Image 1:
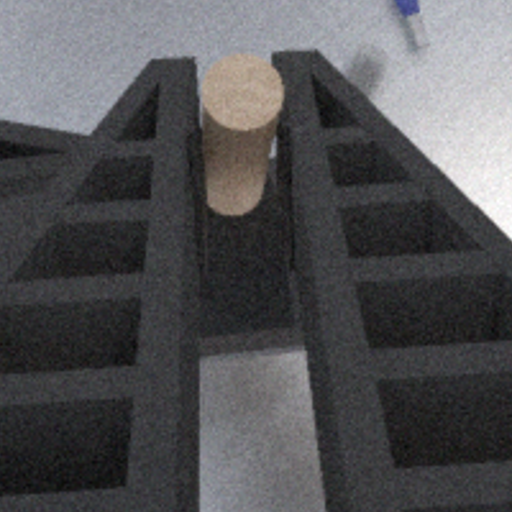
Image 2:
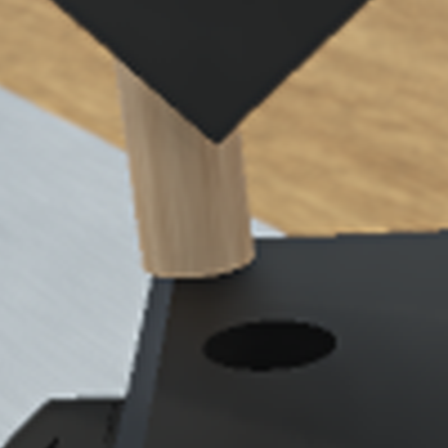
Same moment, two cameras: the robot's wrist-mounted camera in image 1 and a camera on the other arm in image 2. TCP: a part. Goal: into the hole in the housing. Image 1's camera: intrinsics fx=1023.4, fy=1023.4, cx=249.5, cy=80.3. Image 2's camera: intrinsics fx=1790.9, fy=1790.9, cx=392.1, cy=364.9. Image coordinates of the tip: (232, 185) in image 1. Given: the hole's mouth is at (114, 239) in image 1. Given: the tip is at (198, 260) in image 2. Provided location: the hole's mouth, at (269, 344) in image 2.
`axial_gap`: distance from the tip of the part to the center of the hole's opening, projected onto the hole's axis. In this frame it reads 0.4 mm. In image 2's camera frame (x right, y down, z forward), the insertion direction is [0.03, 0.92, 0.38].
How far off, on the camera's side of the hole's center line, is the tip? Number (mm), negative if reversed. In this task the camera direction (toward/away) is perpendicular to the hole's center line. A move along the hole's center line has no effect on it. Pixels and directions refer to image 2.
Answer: -15.3
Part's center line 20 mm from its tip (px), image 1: (237, 136)
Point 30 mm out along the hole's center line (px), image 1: (78, 189)
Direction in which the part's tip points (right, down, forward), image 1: [-0.04, 0.36, 0.93]
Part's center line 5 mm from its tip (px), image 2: (189, 189)
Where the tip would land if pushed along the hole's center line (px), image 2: (198, 266)
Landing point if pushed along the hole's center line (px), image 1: (232, 186)
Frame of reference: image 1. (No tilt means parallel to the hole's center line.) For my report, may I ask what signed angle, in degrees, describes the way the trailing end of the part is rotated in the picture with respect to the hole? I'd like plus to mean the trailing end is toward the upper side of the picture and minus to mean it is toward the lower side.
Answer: +3°
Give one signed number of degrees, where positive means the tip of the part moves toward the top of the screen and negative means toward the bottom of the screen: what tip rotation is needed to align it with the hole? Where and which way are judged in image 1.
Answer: 3
